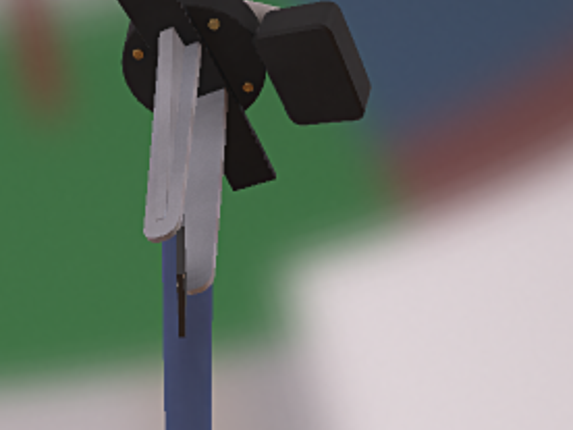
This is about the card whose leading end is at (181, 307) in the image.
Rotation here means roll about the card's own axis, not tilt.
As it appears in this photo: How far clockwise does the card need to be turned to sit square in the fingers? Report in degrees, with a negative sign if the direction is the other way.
-24

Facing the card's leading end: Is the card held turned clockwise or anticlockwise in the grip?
clockwise
